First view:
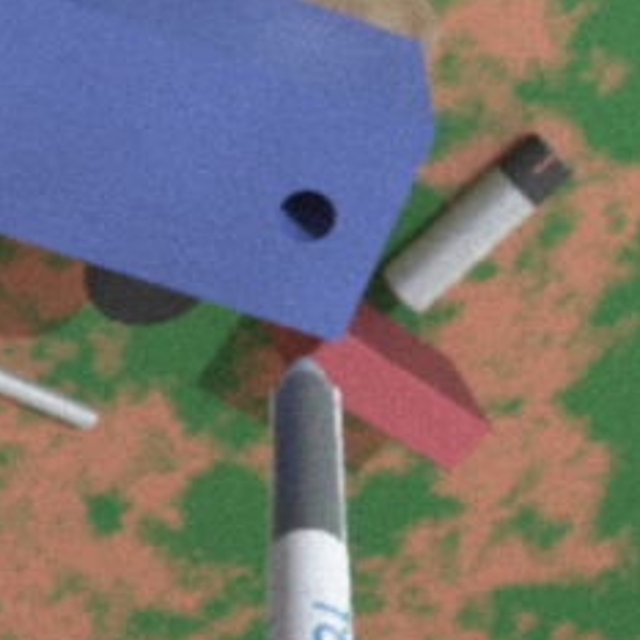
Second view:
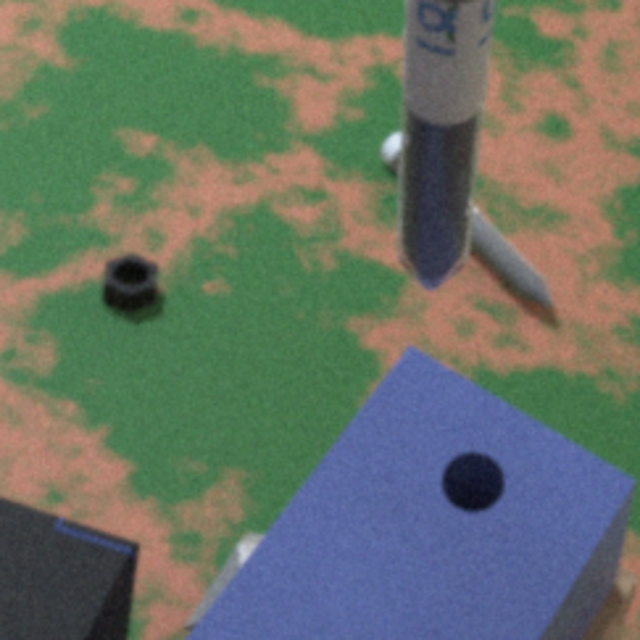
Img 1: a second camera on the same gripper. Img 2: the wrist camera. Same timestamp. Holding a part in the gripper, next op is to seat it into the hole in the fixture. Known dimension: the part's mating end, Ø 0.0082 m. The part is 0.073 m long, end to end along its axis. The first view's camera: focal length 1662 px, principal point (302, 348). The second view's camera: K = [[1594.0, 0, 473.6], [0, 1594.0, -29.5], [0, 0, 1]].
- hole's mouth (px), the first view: (306, 216)
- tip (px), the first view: (303, 363)
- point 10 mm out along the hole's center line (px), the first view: (306, 248)
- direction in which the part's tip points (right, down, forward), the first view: [-0.01, -0.56, 0.83]
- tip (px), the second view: (430, 283)
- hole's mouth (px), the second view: (473, 481)
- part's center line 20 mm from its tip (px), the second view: (437, 183)
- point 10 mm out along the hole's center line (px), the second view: (474, 448)
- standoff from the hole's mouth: 50.3 mm
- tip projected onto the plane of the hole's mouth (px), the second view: (433, 476)
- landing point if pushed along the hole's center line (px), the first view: (303, 182)
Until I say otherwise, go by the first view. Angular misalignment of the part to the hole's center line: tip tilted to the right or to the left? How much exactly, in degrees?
0.5 degrees left
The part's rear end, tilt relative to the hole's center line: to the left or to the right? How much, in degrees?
0.5 degrees right
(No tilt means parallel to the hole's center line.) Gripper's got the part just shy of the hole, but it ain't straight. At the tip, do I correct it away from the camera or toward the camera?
Away
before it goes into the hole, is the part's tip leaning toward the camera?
yes
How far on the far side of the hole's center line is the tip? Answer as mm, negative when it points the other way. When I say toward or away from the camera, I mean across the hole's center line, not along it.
-5.6
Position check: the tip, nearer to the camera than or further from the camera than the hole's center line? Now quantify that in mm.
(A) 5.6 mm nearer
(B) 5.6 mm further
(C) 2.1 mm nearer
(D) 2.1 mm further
A
